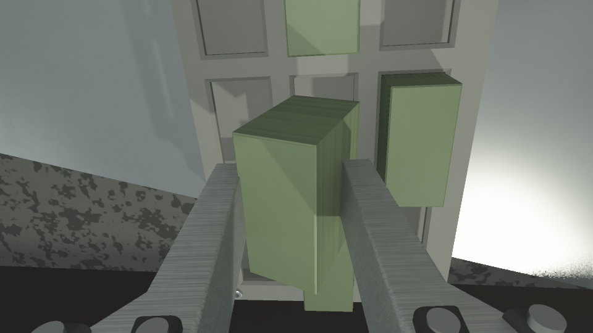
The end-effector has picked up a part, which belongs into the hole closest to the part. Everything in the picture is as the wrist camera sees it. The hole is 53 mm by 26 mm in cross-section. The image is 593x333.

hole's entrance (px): [324, 136]
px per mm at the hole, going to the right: 2.2
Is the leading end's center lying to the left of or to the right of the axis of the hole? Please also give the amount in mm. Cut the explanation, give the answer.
0.3 mm right
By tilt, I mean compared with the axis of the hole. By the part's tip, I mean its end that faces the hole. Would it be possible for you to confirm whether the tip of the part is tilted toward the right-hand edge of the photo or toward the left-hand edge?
It is tilted toward the right-hand edge.
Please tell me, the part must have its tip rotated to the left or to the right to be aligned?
To the left.
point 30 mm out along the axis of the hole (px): [324, 164]
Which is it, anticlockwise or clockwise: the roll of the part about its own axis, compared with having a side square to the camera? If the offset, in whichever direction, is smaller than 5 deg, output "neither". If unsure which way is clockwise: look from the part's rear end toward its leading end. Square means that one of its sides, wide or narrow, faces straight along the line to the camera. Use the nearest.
anticlockwise
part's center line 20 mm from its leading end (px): [304, 186]
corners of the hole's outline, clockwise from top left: [293, 79], [354, 76], [352, 186], [299, 187]
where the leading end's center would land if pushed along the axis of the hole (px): [325, 139]
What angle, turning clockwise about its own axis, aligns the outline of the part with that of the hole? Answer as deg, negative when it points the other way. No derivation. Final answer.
-2
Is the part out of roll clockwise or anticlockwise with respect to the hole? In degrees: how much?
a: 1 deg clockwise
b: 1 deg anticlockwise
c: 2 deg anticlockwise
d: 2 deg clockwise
d
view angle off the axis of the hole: 21 deg
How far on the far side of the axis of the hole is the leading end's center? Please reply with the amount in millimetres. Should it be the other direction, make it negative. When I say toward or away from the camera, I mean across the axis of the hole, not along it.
1.7
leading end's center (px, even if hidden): [325, 162]
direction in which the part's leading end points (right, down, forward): [0.42, -0.43, 0.80]
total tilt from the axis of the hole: 21 deg
